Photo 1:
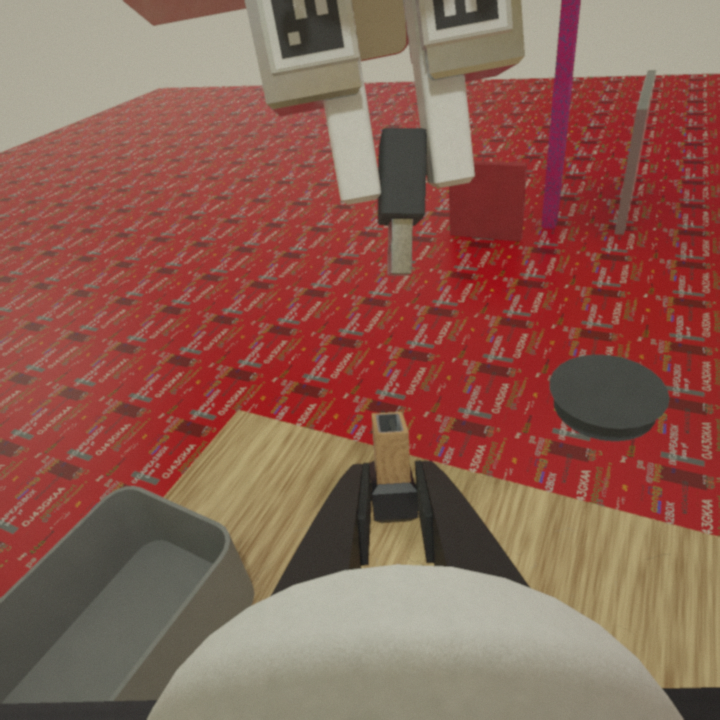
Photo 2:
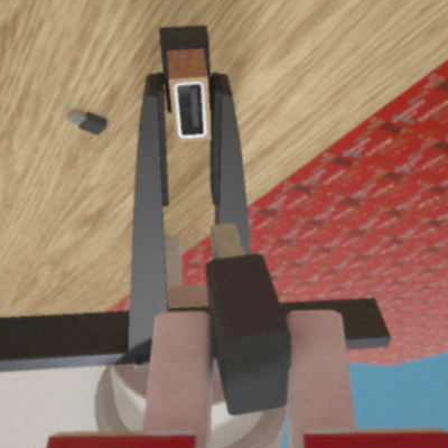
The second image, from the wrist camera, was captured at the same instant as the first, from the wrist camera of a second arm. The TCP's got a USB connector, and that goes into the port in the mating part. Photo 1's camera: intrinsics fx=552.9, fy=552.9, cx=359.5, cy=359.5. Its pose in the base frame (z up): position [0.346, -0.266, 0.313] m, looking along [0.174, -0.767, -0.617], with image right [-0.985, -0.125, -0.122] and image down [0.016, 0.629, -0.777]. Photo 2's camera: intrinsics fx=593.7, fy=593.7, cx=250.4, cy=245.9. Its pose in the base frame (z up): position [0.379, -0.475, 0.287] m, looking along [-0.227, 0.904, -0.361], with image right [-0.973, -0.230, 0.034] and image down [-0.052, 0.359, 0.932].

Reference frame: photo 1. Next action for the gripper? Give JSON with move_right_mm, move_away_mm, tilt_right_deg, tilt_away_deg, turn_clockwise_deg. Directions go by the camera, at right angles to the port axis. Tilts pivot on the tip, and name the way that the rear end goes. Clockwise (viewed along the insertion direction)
{"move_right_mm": -3.9, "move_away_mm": 6.1, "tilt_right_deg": -4, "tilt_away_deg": -7, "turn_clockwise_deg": 0}
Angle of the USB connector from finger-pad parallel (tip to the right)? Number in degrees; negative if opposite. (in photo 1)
-11
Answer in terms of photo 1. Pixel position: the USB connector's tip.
(398, 275)
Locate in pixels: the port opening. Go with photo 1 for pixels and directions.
(389, 422)
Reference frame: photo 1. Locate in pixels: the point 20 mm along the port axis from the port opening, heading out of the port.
(385, 346)
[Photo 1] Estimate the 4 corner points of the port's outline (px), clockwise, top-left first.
(377, 415), (397, 413), (401, 431), (380, 432)
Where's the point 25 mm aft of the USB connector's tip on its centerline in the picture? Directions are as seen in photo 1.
(401, 162)
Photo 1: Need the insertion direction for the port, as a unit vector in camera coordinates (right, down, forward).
[0.06, 0.97, 0.23]
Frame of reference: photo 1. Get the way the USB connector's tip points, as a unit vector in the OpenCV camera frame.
[-0.01, 0.99, 0.11]
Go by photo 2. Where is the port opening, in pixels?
(190, 110)
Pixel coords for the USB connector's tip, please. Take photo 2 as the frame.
(223, 250)
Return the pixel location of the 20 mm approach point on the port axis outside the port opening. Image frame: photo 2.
(196, 164)
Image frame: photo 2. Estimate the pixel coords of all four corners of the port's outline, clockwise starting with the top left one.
(176, 85), (201, 83), (204, 134), (181, 136)
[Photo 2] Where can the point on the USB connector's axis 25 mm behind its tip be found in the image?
(251, 350)
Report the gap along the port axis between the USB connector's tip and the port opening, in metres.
0.038 m
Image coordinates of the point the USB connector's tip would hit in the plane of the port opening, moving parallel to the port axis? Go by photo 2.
(207, 134)
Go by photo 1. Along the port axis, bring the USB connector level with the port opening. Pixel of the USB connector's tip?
(405, 430)
